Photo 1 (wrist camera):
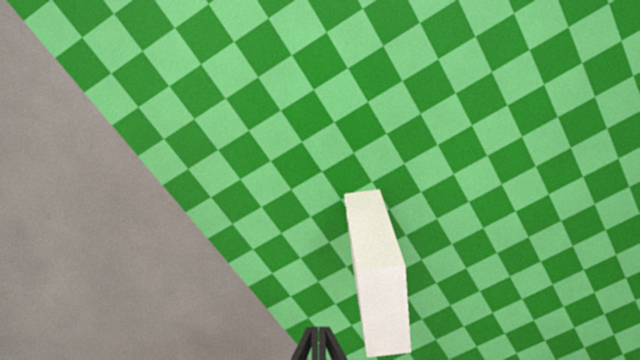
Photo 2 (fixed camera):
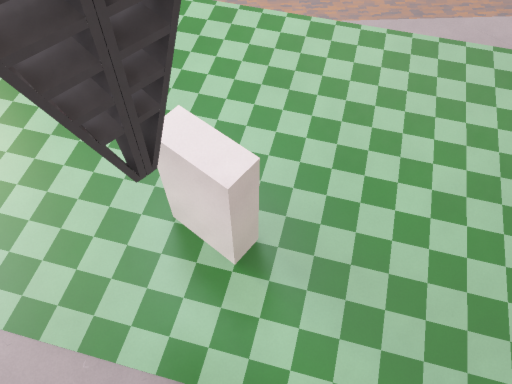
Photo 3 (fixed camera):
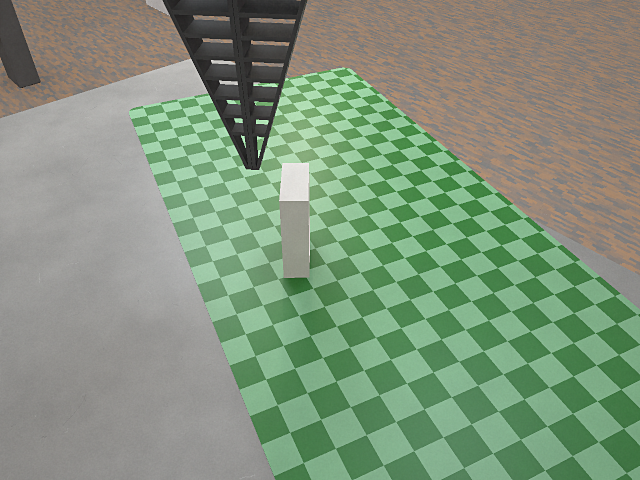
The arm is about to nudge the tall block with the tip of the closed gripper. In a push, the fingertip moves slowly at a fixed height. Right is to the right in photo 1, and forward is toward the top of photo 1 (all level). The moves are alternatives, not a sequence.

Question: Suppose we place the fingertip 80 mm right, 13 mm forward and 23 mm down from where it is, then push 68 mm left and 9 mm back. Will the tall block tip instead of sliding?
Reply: Yes

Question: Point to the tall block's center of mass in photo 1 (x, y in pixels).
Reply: [373, 264]

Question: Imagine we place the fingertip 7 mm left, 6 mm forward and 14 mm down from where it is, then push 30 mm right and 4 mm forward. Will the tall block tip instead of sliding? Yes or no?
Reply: Yes
